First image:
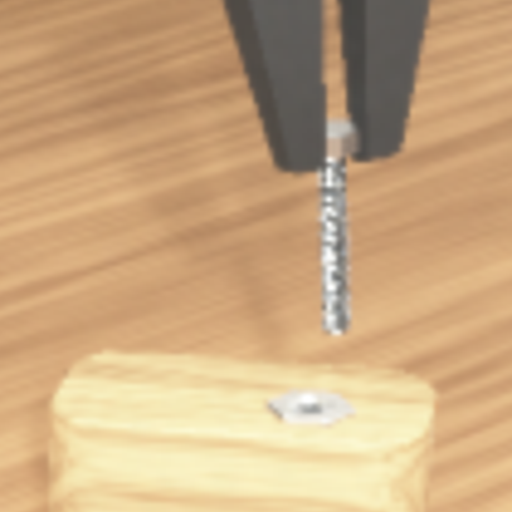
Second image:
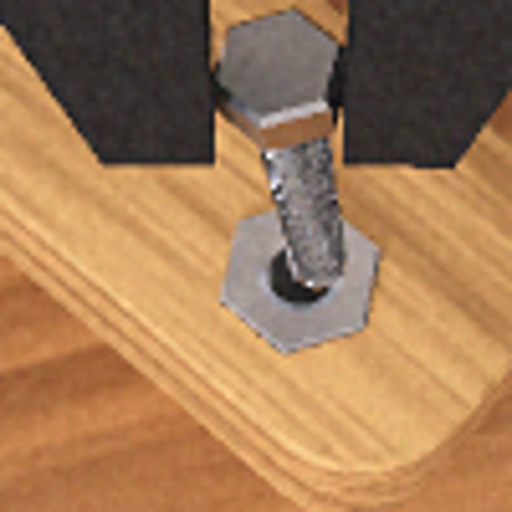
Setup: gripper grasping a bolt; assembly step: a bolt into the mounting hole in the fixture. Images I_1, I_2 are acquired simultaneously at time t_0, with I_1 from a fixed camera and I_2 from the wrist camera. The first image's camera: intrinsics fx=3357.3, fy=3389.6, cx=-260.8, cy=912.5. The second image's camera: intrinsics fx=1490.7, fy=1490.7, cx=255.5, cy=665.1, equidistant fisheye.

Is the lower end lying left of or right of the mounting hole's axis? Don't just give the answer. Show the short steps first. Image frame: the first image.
Lower end at (336, 330), mounting hole at (310, 404)
Gap along the axis ≈ 14.9 mm
Pushed straight in, it lands at (331, 411)
Its miss has a component of 20.9 px right
Scale that way ≈ 5.7 px/mm
Offset = 20.9 / 5.7 = 3.7 mm
Answer: right
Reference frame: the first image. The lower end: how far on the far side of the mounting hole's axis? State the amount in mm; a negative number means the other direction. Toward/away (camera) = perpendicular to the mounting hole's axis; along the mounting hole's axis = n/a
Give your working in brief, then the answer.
The first image: lower end at (336, 330), mounting hole at (310, 404)
The second image: lower end at (319, 262), mounting hole at (300, 271)
Let g be the gap along the axis, d the offset away from the first image's camera, and s the offset to the right in the first image
s ≈ 3.7 mm
In the first image it looks 12.9 mm out along the axis: 0.94 g + 0.35 d = 12.9
In the second image it looks 0.8 mm out along the axis: 0.33 g + 0.79 d - 0.51 s = 0.8
Solving: g = 14.8 mm, d = -2.8 mm
Answer: -2.8
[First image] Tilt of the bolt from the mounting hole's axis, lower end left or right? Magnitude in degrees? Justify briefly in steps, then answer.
Lower end at (336, 330)
30 mm back along its center line: (332, 163)
If it were straight, that would be at (347, 160)
The difference has a component of 15.1 px left
At about 5.94 px/mm, that's 15.1 / 5.94 = 2.5 mm
Its tail end leans asin(2.5 / 30) = 5° that way, so its lower end points right
Answer: right, 5°
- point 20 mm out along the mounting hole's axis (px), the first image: (317, 295)
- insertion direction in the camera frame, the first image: [0.02, 0.87, 0.48]
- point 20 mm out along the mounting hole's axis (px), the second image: (304, 190)
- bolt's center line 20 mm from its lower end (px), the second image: (299, 167)
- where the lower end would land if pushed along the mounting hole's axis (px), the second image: (314, 316)
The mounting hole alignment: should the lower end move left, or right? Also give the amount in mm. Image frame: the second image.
left, 1.6 mm
